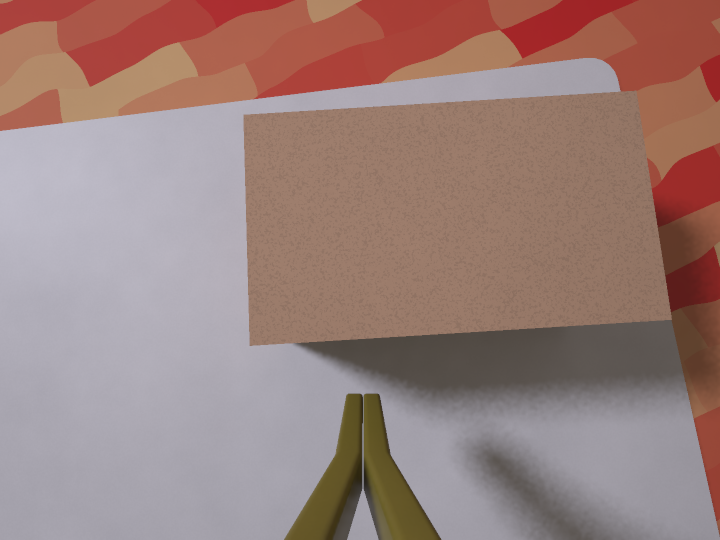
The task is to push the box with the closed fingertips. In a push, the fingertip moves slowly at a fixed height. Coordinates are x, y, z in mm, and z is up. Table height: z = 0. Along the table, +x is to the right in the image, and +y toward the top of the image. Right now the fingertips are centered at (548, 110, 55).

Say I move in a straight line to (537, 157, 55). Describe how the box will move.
It slides, and turns clockwise by about 20° (seen from above).
